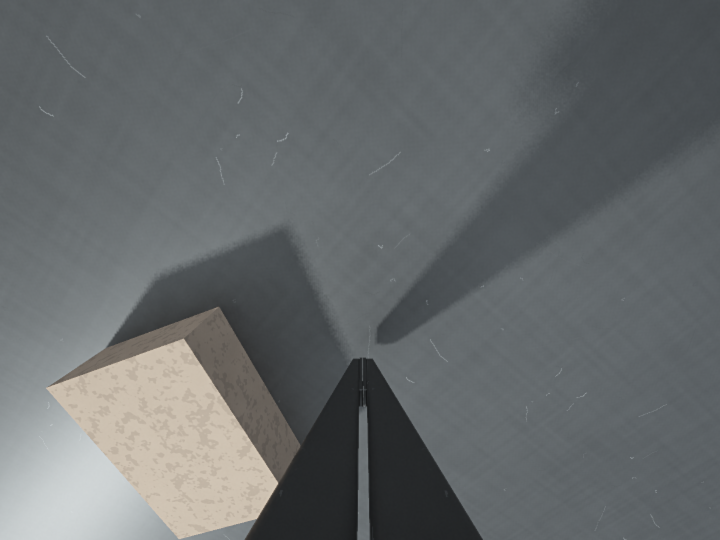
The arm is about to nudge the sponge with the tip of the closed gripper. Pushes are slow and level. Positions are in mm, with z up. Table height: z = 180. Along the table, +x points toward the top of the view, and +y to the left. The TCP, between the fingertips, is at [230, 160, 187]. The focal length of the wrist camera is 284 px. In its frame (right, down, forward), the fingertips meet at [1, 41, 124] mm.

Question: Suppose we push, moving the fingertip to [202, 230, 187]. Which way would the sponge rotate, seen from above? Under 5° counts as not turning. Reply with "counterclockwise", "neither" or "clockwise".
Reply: neither

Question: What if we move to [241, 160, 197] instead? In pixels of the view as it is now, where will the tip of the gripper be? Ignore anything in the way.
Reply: [363, 358]

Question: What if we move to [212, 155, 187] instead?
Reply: [375, 397]

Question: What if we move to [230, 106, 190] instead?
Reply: [490, 369]

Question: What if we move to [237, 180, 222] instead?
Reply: [301, 417]

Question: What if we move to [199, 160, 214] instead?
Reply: [362, 480]
